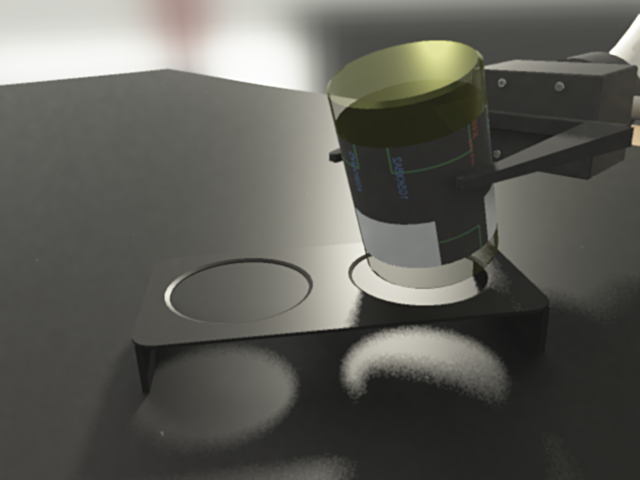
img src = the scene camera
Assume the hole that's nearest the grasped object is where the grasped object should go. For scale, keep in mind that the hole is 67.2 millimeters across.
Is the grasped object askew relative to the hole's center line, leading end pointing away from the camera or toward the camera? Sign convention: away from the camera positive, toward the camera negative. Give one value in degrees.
15

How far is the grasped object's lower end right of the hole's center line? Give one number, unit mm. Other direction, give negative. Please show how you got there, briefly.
Leading end at (431, 248), hole at (419, 271)
Gap along the axis ≈ 9.3 mm
Pushed straight in, it lands at (430, 265)
Its miss has a component of 11.3 px right
Scale that way ≈ 2.01 px/mm
Offset = 11.3 / 2.01 = 5.6 mm
So: 5.6

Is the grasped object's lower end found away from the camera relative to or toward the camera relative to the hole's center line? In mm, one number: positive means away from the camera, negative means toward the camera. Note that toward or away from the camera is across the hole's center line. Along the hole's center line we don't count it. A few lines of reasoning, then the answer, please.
Leading end at (431, 248), hole at (419, 271)
Gap along the axis ≈ 9.3 mm
Pushed straight in, it lands at (430, 265)
Its miss has a component of 7.0 px away from the camera
Scale that way ≈ 0.82 px/mm
Offset = 7.0 / 0.82 = 8.5 mm
So: 8.5

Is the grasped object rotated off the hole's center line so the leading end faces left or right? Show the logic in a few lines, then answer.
Leading end at (431, 248)
50 mm back along its center line: (417, 162)
If it were straight, that would be at (434, 151)
The difference has a component of 16.9 px left
At about 2.17 px/mm, that's 16.9 / 2.17 = 7.8 mm
Its top leans asin(7.8 / 50) = 9° that way, so its leading end points right
So: right
